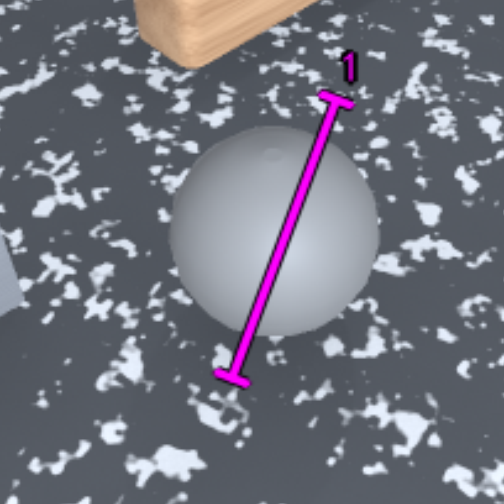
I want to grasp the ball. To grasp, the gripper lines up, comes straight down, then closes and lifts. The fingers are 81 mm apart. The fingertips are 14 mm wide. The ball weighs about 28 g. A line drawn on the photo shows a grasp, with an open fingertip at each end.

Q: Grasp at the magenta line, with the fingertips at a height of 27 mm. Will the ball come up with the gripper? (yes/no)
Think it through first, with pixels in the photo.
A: Open fingertips: [232, 377] and [336, 99]
Way in: clear.
The fingers overlap it by 17 mm from their tips.
Width at the pads: 42 mm
Once gripped, the pads press on it about 10° from head-on.
Weight: about 28 g
Center of mass: [274, 232], 4 mm horizontally from the middle of where it's gripped
The pads can hold that.
Answer: yes
